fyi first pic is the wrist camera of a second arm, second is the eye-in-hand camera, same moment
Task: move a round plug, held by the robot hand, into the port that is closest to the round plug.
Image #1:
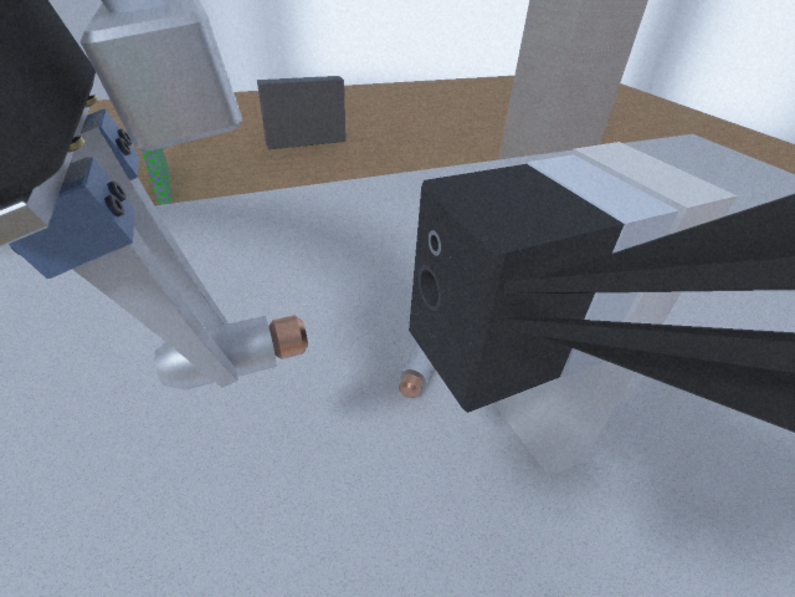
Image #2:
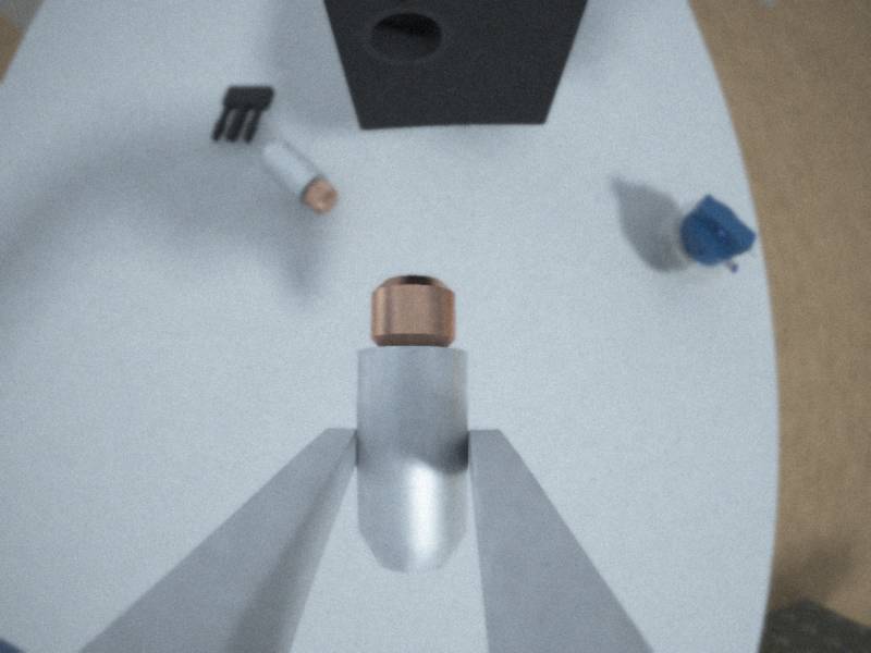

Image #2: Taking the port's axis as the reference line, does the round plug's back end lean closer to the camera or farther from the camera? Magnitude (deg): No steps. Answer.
0 deg
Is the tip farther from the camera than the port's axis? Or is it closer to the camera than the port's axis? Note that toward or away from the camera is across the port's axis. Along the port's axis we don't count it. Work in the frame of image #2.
Farther
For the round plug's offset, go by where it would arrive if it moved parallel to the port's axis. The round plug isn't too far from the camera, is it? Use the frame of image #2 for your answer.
Yes, it is.
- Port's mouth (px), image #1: (429, 288)
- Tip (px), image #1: (304, 333)
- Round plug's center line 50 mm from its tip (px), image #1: (176, 363)
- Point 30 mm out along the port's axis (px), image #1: (368, 303)
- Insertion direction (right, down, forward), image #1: [0.91, -0.24, 0.35]
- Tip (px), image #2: (413, 282)
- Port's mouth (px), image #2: (406, 37)
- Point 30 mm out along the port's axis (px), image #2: (407, 139)
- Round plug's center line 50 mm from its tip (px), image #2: (412, 534)
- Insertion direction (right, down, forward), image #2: [-0.05, -0.99, 0.16]
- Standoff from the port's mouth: 59.0 mm
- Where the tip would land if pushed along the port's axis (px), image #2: (408, 56)
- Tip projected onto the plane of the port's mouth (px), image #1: (427, 300)
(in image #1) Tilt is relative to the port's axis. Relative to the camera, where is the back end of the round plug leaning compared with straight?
Away from the camera
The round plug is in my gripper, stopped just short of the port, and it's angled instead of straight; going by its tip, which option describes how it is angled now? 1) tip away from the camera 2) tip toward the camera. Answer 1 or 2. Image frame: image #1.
2
